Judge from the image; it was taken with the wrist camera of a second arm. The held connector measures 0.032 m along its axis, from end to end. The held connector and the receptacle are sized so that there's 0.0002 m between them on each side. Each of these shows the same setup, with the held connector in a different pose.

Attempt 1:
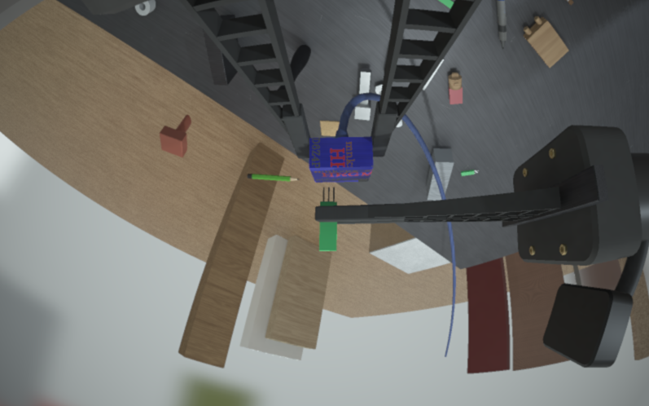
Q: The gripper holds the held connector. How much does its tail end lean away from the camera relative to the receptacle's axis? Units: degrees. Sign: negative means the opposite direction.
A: 0.0

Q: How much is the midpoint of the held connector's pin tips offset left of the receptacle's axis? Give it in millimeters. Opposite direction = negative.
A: 7.0

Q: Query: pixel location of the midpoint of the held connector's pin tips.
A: [328, 187]

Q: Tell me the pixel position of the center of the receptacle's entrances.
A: [342, 173]

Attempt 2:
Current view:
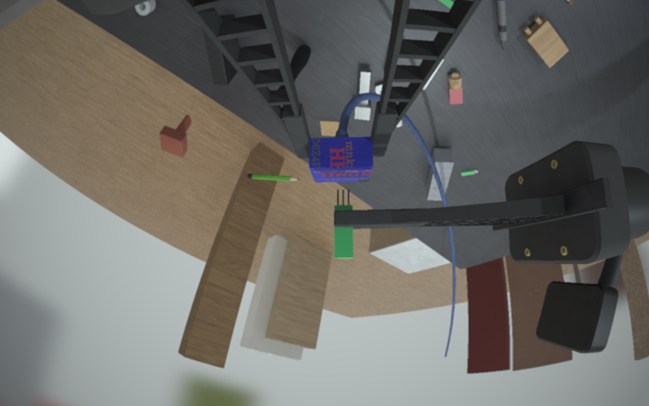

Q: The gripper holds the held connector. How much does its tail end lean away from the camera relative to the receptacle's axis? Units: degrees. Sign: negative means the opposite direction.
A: 0.0

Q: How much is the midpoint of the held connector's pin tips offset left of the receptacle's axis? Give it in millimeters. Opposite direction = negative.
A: 0.0

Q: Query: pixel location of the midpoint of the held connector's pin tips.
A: [343, 189]

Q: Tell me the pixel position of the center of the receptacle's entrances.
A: [342, 173]

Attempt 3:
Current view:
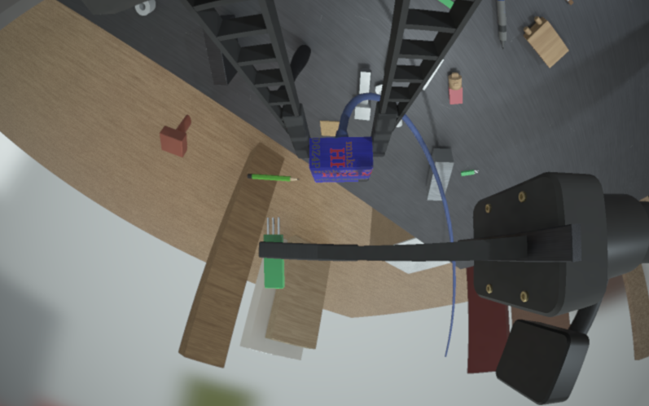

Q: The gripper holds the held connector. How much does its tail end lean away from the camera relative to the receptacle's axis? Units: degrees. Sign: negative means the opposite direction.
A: 2.1

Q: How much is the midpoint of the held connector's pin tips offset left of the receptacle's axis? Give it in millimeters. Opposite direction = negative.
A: 32.6

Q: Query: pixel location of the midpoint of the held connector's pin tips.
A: [273, 217]

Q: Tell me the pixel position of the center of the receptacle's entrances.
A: [342, 173]

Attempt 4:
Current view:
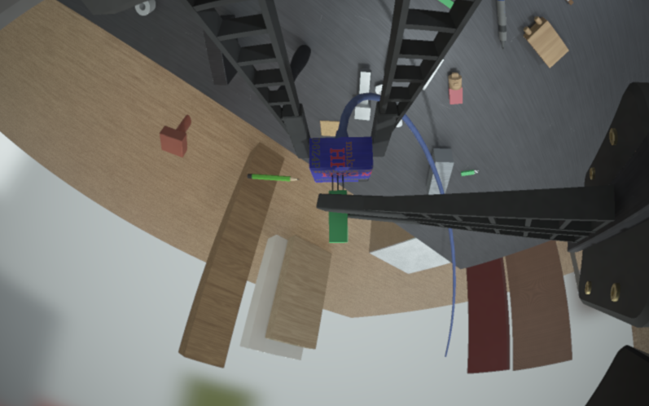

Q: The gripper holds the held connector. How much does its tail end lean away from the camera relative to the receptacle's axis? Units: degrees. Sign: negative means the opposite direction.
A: 1.2

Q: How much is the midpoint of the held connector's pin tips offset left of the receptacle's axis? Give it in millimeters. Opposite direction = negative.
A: 2.5

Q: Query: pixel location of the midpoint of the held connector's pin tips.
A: [337, 174]

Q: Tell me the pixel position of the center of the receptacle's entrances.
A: [342, 173]

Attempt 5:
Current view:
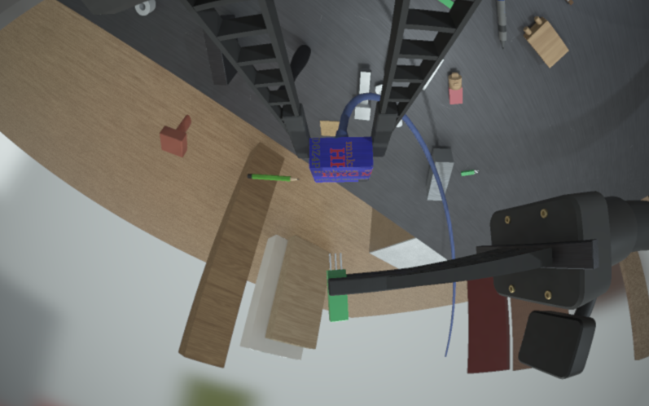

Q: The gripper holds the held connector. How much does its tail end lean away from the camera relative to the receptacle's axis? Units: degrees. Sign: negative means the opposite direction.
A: 1.5

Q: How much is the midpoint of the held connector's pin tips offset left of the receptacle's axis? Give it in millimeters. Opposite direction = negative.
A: 4.1

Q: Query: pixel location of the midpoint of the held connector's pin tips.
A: [335, 253]

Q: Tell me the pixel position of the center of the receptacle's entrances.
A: [342, 173]

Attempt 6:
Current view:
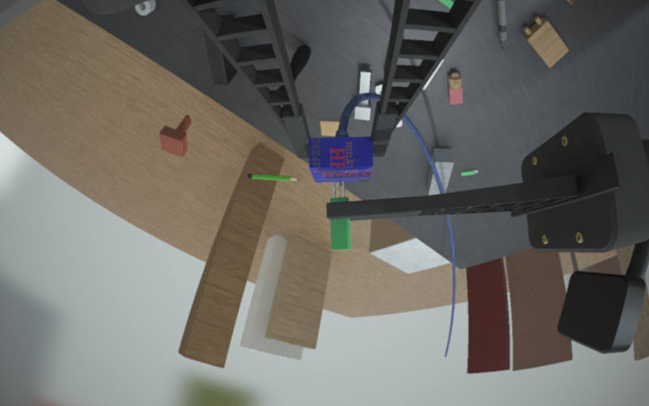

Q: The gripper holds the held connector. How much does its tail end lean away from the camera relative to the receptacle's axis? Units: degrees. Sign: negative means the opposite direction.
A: 1.0

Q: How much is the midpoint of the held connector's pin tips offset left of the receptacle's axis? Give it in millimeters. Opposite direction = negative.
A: 2.1

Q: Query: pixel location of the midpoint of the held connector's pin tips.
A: [338, 182]

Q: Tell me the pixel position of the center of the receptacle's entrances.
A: [342, 173]

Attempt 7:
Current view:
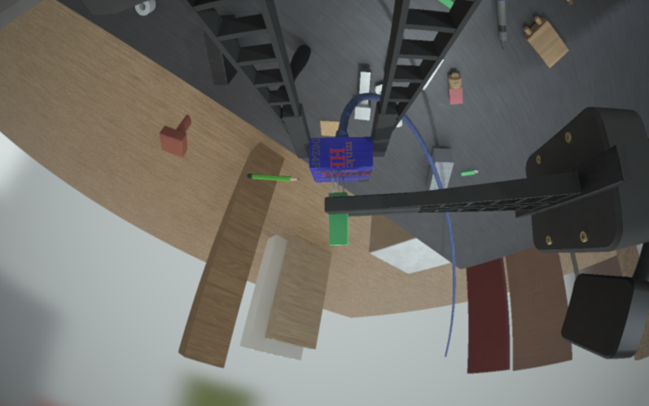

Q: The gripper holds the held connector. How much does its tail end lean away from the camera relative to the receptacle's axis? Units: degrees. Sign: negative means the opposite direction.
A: 0.0

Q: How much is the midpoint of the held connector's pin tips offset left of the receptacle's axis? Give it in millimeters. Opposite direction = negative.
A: 2.3

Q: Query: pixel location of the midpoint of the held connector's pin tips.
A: [338, 177]

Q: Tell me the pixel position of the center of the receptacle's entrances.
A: [342, 173]

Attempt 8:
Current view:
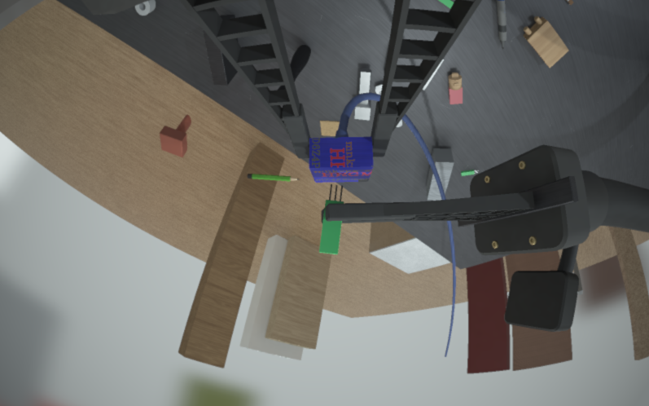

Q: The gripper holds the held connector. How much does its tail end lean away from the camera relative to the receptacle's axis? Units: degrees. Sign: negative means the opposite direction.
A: 0.4

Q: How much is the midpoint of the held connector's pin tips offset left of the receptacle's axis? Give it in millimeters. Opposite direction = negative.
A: 2.9

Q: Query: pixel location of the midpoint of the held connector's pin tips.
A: [336, 185]

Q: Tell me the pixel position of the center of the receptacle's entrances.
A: [342, 173]
